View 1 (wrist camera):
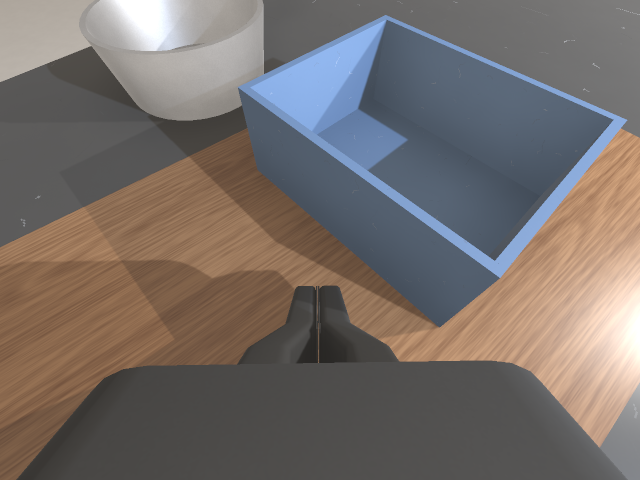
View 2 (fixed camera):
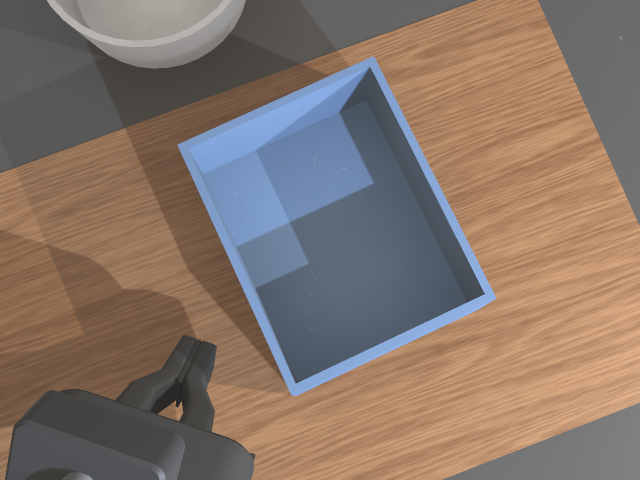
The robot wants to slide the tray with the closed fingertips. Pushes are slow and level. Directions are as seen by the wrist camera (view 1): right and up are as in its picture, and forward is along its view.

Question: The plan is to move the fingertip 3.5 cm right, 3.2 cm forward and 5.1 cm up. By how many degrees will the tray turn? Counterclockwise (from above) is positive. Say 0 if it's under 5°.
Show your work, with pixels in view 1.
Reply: The push goes from [317, 308] to [385, 196].
In view 1, it goes mostly up.
The center of mass is at [405, 159]. Projected to the push's height, it's at [402, 169].
The push's line passes through the center of mass.
Pushing up, through the center of mass, slides it with almost no turn.
Answer: 0

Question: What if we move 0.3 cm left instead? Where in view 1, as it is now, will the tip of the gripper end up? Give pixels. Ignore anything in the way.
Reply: [311, 308]
